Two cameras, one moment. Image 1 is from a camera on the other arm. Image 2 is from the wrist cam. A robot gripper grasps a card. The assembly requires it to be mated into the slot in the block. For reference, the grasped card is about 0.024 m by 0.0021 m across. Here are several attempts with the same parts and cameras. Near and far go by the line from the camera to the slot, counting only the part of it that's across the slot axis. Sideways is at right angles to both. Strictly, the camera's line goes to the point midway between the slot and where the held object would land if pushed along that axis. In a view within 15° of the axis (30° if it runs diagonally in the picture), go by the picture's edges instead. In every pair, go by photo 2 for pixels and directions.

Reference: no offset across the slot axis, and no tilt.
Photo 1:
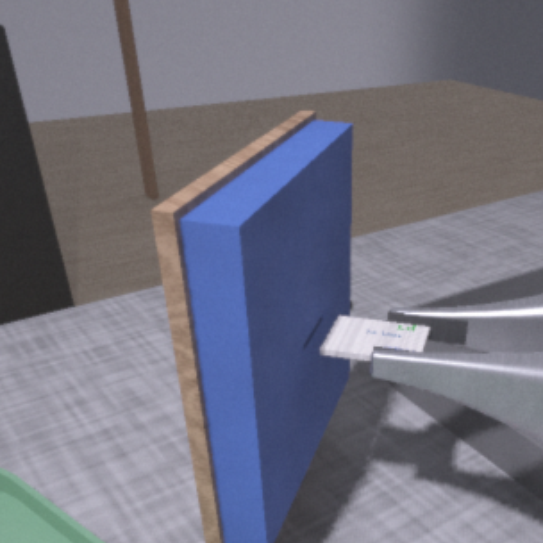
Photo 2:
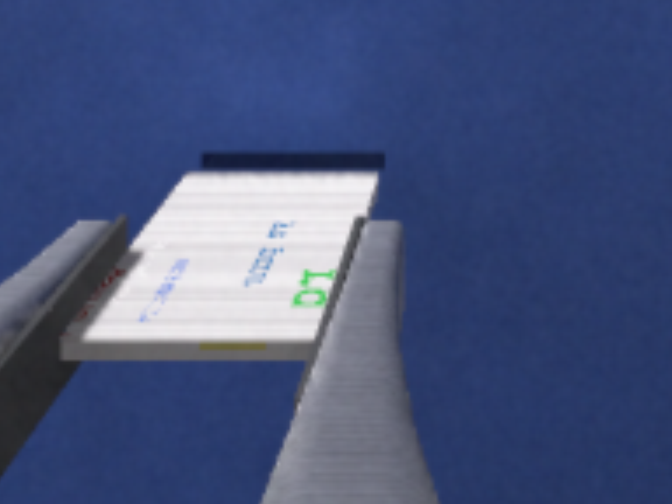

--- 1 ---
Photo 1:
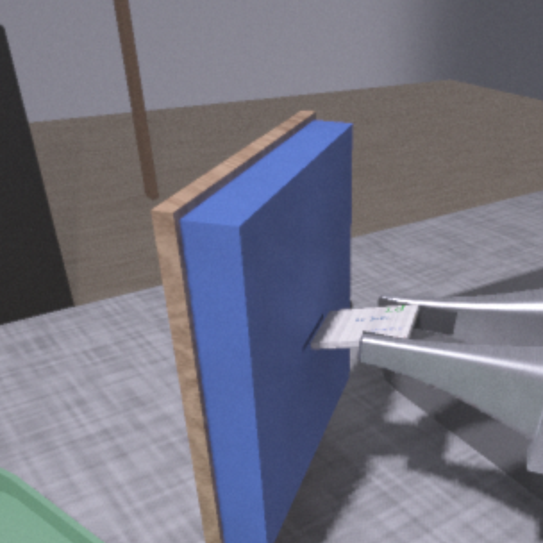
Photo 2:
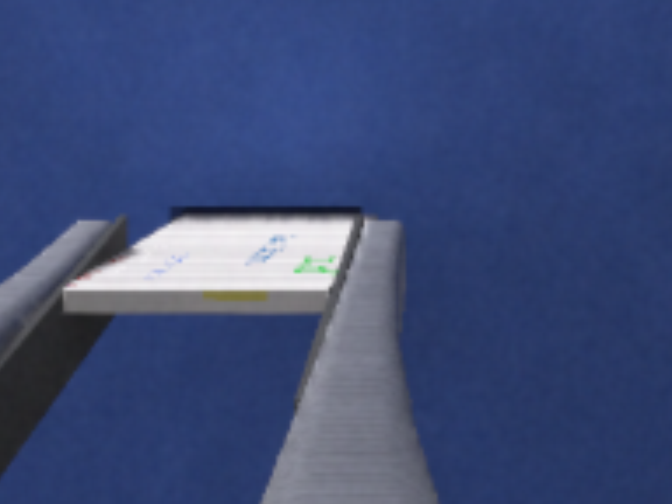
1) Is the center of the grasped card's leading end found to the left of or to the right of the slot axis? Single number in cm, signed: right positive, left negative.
0.22
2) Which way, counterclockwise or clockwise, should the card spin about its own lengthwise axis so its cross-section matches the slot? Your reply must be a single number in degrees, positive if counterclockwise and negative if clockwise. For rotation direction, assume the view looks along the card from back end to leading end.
0.0
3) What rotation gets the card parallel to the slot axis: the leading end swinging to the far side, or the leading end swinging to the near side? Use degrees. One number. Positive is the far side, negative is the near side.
-10.6

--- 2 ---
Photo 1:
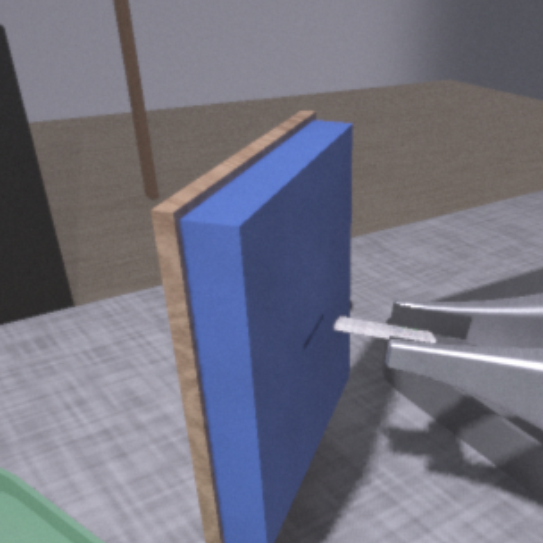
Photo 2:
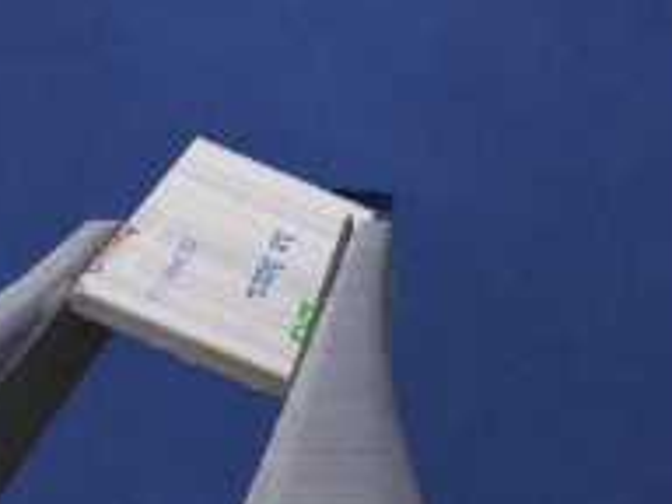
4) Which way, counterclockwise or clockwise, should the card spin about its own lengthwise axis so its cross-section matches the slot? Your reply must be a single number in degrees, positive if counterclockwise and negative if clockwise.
22.8
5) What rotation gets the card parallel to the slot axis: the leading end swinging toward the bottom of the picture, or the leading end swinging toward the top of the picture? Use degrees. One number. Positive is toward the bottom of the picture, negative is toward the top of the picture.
6.9

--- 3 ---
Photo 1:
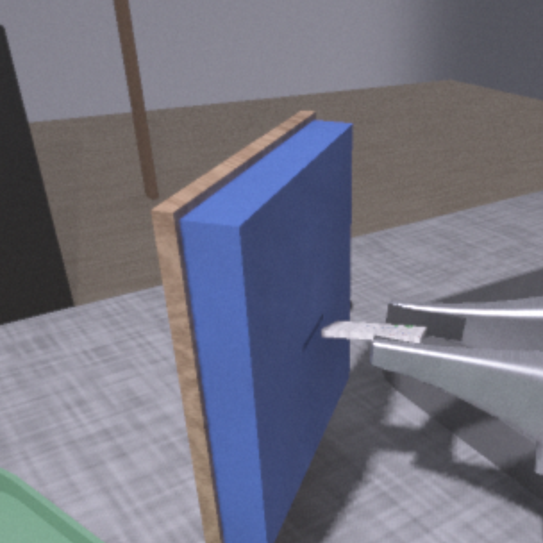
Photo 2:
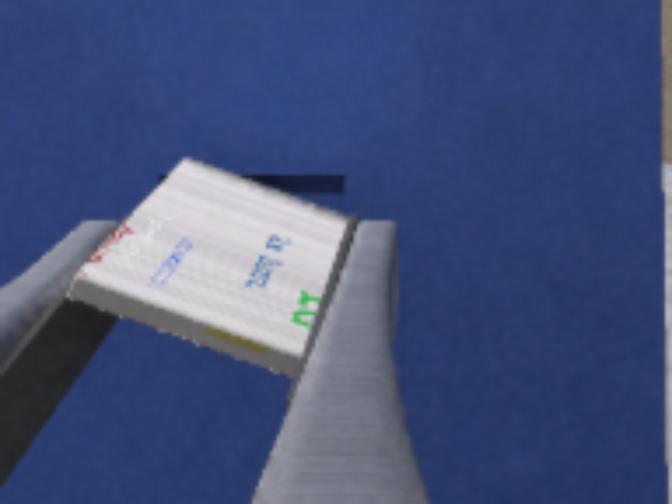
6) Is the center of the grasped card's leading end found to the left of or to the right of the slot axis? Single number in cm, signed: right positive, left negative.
0.39
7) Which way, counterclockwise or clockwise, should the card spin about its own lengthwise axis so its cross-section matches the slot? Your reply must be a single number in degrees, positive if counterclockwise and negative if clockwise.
19.9
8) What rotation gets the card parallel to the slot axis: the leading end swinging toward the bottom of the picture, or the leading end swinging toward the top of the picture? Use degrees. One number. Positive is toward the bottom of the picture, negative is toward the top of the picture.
-2.4

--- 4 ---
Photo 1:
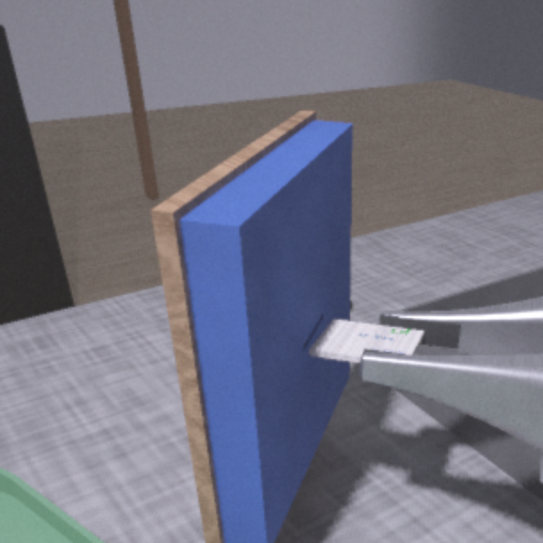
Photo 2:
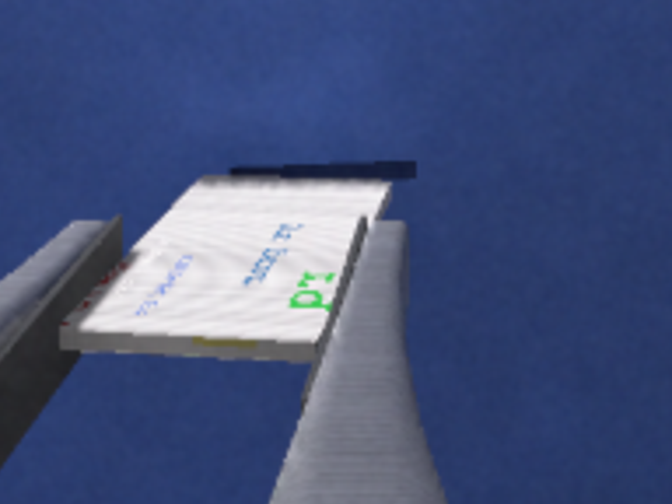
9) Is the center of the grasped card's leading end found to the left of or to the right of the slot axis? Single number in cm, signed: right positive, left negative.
-0.23
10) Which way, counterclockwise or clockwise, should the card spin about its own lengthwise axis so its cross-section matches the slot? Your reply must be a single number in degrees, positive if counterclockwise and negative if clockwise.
2.2

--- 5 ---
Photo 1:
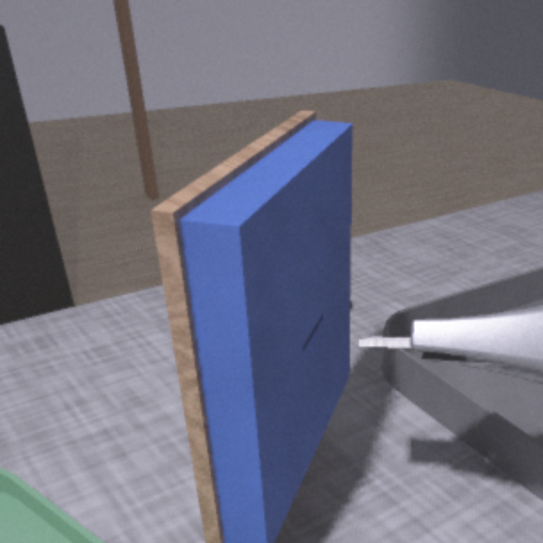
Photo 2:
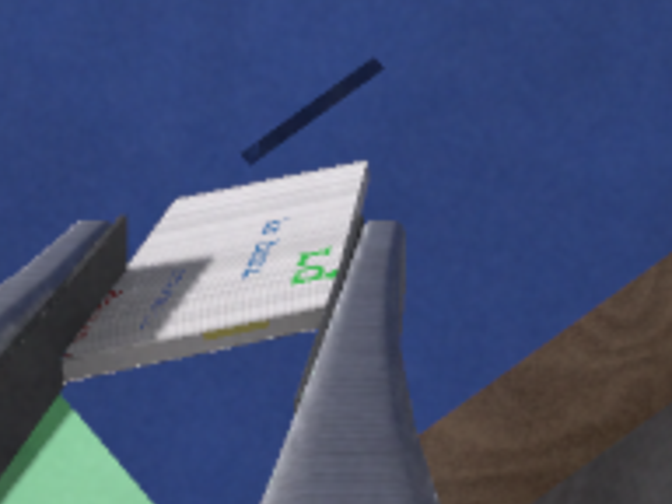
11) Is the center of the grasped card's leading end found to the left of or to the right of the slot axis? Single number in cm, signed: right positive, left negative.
-0.13
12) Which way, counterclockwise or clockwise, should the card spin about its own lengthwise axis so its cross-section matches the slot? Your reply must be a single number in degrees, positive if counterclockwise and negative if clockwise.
25.8
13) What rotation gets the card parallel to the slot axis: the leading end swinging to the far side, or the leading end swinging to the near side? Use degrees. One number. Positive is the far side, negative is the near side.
-6.2
